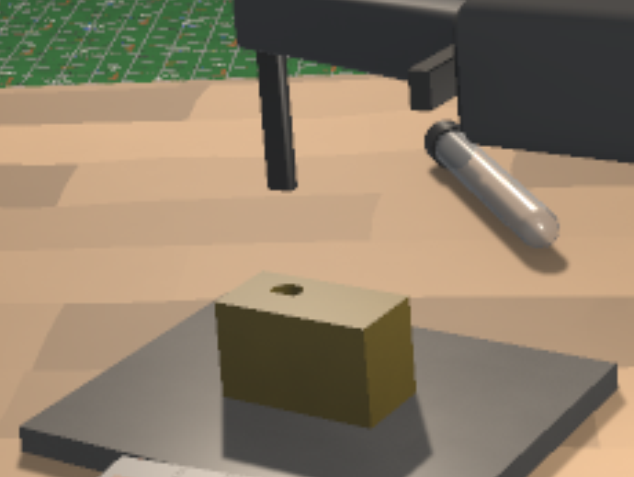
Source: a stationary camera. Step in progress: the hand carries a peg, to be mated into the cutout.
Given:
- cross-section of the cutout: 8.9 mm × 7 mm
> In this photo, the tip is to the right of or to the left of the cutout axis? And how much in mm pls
right, 1.1 mm
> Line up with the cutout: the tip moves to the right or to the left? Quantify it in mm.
left, 1.1 mm
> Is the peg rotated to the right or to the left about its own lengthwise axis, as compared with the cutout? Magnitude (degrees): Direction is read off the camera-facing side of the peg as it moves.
Hard to tell from this view: probably between 14 degrees left and 29 degrees right. I'd look again from closer, or from another side.
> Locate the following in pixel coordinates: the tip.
(282, 189)
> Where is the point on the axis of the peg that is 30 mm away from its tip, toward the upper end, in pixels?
(273, 87)
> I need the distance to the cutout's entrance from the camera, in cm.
63.8 cm
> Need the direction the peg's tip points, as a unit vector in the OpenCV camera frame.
[0.09, 0.99, 0.08]
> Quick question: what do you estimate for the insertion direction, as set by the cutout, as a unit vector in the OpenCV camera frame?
[0.10, 0.99, 0.13]
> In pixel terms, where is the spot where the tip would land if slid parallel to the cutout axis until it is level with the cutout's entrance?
(291, 291)
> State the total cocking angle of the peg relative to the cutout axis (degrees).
3 degrees
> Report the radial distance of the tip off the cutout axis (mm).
1.6 mm
